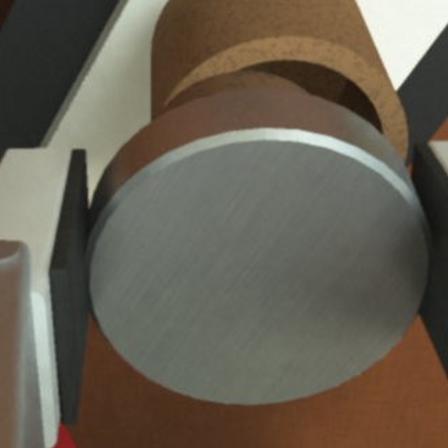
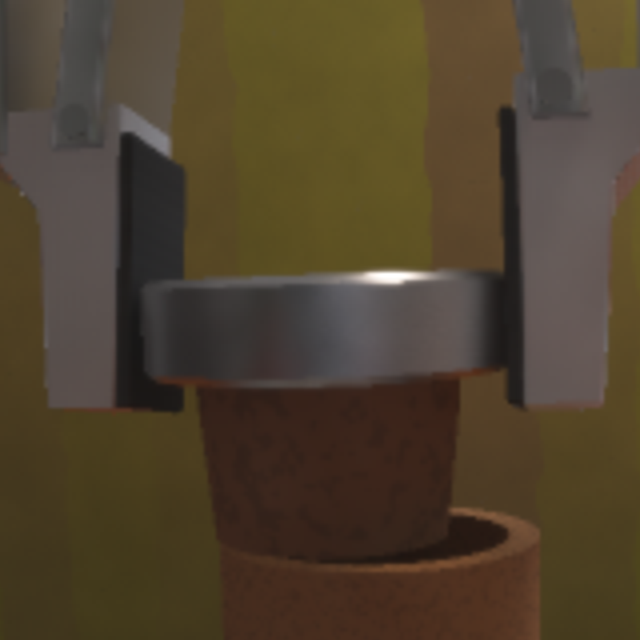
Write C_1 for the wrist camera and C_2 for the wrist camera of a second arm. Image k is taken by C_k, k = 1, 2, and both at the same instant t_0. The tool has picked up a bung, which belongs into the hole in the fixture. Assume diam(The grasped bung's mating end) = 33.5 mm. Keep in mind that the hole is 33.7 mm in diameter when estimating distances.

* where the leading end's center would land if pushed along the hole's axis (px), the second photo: (332, 534)
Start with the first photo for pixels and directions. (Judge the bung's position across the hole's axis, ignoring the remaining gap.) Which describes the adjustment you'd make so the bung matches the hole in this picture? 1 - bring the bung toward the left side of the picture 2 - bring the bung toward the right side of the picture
2
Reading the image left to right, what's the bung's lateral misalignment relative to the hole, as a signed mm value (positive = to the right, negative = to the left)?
-6.1 mm
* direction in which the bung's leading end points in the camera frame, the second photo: [0.04, 1.00, 0.06]
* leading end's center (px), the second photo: (332, 532)
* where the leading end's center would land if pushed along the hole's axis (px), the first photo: (240, 155)
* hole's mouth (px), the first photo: (278, 155)
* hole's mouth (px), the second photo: (379, 534)
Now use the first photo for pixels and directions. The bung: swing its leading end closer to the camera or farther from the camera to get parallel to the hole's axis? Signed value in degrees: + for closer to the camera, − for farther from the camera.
0
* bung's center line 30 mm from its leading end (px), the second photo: (325, 301)
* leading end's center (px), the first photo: (240, 155)
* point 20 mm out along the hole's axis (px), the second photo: (376, 380)
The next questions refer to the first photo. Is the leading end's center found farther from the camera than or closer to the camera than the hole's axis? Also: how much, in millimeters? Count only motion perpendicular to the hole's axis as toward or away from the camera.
closer, 1.3 mm
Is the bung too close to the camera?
Yes.
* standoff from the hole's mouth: 0.1 mm
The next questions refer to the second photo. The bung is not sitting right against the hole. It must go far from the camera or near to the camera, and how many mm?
Near to the camera, by 1.3 mm.
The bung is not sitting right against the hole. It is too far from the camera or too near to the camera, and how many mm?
Too far from the camera, by 1.3 mm.
